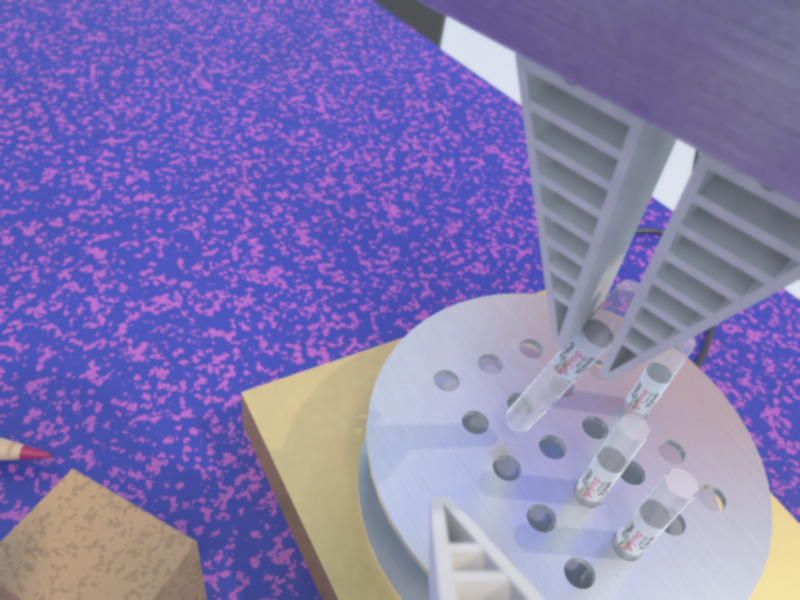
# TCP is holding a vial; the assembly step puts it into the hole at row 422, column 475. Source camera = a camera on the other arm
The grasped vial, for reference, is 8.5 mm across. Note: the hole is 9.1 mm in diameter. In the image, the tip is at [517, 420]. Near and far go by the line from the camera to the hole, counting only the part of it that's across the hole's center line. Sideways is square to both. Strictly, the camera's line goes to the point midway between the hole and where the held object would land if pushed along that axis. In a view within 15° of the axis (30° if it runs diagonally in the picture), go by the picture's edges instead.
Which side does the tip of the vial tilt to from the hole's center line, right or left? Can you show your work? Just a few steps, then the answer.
Tip at [517, 420]
50 mm back along its center line: [596, 335]
If it were straight, that would be at [567, 313]
The difference has a component of 35.2 px right
At about 4.01 px/mm, that's 35.2 / 4.01 = 8.8 mm
Its rear end leans asin(8.8 / 50) = 10° that way, so its tip points left
Final answer: left
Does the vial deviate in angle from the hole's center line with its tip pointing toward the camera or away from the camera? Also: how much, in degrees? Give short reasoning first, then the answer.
If it were straight, the vial would be seen about 38° from end-on
It's seen about 36° from end-on
Its rear end leans 38 - 36 = 2° toward the camera, so its tip points away from the camera
Final answer: away, 2°
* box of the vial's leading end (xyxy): [505, 409, 528, 432]
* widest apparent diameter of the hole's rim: 28 px
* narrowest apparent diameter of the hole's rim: 22 px
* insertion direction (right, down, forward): [-0.13, 0.68, 0.72]
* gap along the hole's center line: 10.1 mm
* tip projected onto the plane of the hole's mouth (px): [509, 438]
